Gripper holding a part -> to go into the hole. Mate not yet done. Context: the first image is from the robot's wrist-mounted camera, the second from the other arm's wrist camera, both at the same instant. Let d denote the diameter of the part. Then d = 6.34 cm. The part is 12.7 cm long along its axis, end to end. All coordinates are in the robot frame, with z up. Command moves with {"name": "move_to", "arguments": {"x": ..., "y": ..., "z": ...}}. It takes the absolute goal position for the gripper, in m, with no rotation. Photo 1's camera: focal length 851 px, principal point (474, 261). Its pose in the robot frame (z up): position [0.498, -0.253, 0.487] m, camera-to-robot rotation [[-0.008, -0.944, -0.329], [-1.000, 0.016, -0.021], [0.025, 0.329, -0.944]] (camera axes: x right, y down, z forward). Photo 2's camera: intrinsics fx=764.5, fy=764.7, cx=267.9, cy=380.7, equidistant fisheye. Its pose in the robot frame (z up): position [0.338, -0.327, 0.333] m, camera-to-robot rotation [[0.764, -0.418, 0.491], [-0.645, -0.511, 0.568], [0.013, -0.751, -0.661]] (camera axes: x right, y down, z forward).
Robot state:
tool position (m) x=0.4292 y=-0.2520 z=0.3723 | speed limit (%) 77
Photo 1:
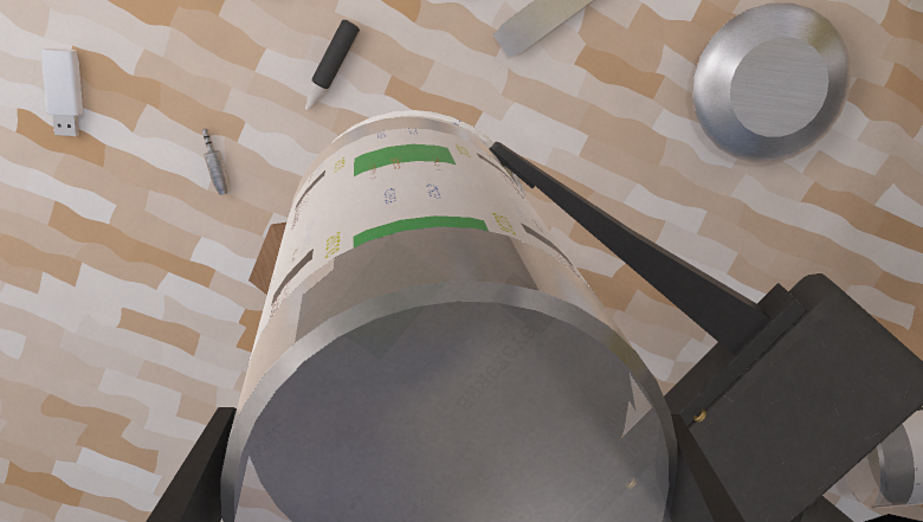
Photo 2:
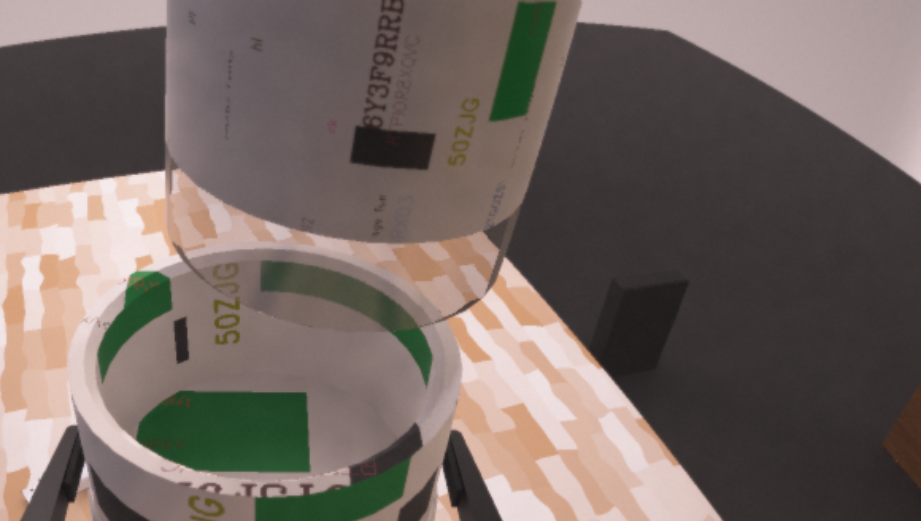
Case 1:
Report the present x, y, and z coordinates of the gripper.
x=0.4292 y=-0.2520 z=0.3723
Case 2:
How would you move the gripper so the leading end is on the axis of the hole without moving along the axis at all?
{"name": "move_to", "arguments": {"x": 0.4130, "y": -0.2512, "z": 0.3723}}
